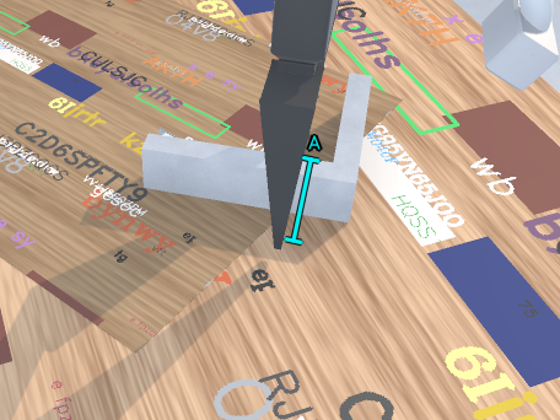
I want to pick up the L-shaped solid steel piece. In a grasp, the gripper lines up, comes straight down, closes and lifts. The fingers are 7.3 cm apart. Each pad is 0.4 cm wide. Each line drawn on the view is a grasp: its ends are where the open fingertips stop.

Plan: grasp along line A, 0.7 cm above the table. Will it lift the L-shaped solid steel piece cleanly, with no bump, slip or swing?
Yes
